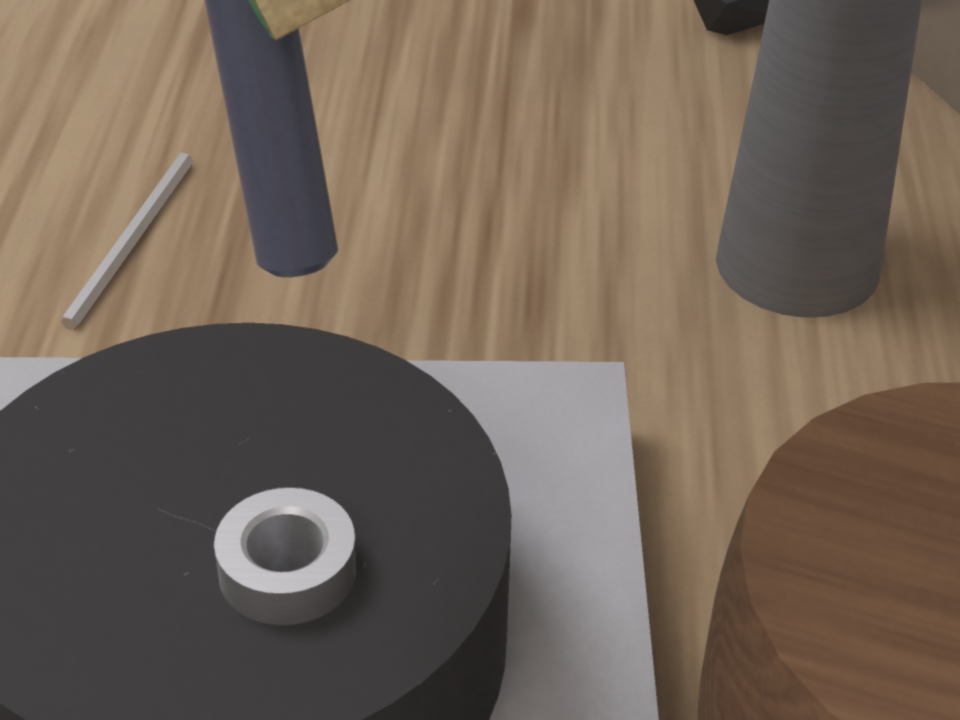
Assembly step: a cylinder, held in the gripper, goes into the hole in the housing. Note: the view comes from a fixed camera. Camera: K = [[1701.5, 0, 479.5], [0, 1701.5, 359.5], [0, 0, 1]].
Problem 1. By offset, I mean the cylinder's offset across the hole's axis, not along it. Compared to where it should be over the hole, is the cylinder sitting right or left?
right
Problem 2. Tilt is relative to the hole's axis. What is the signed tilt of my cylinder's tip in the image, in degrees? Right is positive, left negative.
6°
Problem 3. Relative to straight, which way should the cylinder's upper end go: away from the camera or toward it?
Its upper end should go toward the camera.
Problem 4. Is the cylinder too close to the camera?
Yes.
